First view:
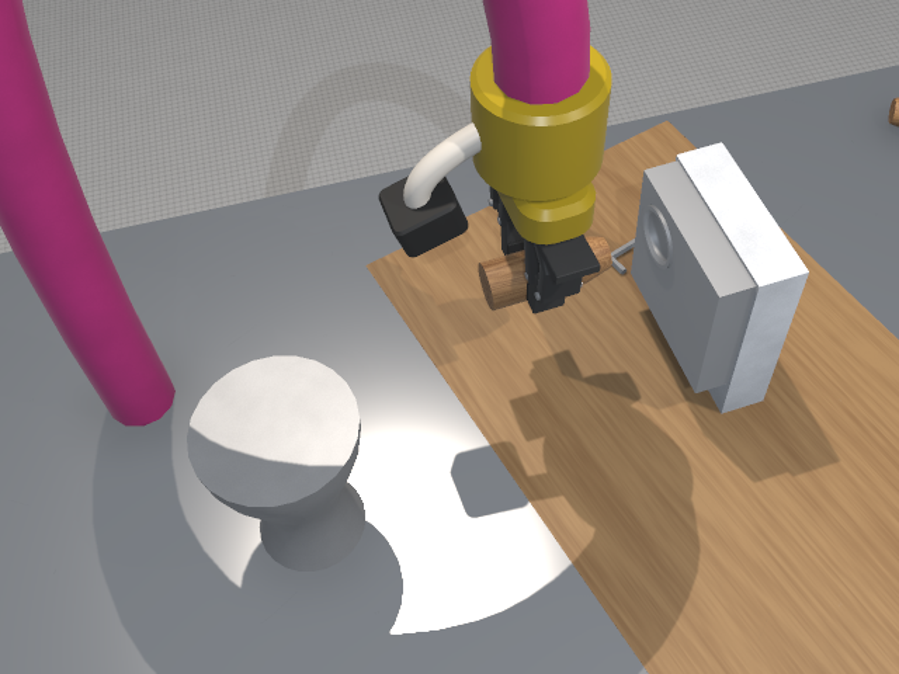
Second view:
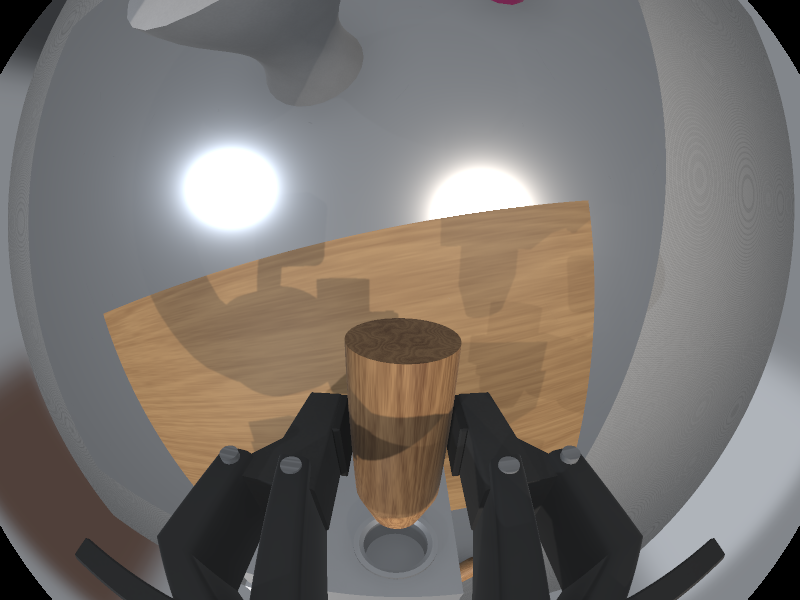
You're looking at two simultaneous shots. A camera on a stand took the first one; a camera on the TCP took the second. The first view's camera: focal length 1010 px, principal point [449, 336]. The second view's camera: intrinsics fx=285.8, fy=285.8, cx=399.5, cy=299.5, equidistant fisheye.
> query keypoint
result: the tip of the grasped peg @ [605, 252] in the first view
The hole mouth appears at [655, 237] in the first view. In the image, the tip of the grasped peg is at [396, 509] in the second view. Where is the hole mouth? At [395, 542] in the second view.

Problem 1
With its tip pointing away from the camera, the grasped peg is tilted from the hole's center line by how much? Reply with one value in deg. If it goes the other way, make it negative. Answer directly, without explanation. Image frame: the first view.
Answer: 0
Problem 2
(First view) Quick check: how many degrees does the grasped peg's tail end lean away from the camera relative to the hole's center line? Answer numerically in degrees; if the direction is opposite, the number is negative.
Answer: 0
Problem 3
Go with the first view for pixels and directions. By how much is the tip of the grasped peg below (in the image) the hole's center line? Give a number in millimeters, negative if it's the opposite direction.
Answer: 0
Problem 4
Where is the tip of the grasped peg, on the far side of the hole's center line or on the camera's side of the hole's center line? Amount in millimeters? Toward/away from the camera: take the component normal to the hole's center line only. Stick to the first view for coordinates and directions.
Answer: 0 mm
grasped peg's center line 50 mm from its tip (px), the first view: [526, 275]
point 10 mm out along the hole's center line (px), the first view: [639, 242]
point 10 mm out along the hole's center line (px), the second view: [396, 533]
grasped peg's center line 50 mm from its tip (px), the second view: [400, 415]
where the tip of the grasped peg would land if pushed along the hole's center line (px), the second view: [395, 542]
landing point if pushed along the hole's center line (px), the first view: [655, 237]
